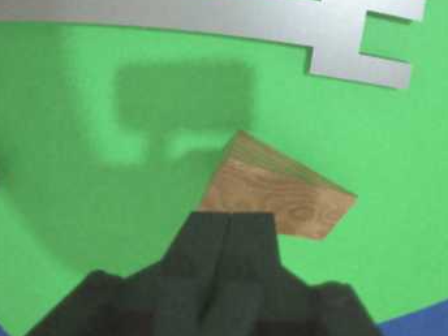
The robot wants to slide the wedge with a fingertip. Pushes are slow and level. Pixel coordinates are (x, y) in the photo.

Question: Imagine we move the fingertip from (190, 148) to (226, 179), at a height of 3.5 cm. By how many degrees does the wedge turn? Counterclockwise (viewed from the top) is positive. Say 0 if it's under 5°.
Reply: 0
